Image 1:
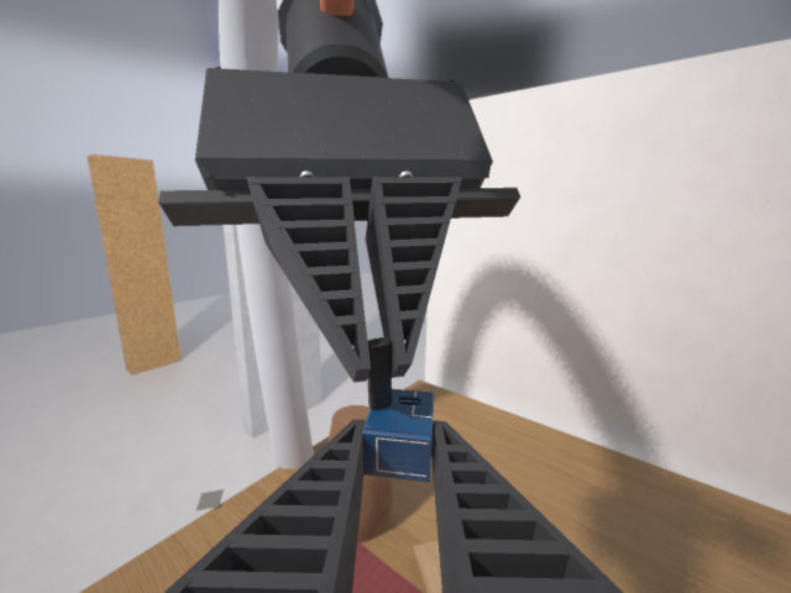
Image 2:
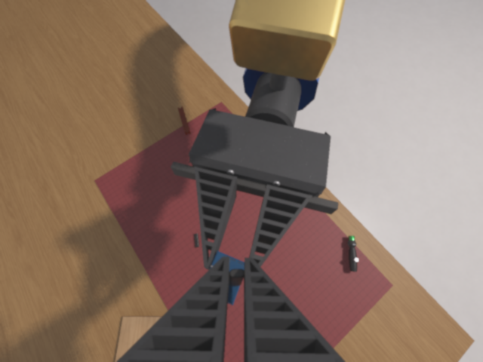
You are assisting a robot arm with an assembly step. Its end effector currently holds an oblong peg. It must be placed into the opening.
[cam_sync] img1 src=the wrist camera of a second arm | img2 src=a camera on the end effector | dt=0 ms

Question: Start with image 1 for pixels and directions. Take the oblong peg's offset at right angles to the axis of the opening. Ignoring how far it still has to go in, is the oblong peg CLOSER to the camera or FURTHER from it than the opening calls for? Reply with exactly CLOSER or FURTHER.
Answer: CLOSER

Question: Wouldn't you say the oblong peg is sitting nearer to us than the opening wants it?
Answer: Yes

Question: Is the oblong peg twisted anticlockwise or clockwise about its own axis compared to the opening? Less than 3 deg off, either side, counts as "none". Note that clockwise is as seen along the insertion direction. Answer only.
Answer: anticlockwise

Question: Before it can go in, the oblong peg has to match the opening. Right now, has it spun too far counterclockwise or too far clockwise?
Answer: counterclockwise

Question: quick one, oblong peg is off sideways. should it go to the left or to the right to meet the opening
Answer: to the right

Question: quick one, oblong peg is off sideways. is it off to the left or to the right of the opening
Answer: to the left

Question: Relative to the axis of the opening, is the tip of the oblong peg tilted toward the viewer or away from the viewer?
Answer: away

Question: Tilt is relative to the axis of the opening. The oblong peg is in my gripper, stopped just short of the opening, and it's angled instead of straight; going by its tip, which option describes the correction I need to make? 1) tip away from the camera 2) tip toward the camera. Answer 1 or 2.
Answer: 2

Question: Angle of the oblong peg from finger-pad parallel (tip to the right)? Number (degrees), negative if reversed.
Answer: +2
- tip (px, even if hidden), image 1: [380, 404]
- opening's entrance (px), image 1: [409, 400]
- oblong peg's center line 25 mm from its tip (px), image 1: [378, 341]
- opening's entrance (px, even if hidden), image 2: [218, 284]
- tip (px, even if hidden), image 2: [235, 282]
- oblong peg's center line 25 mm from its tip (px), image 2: [237, 273]
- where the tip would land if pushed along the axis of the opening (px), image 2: [235, 282]
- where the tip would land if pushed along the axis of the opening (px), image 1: [380, 406]
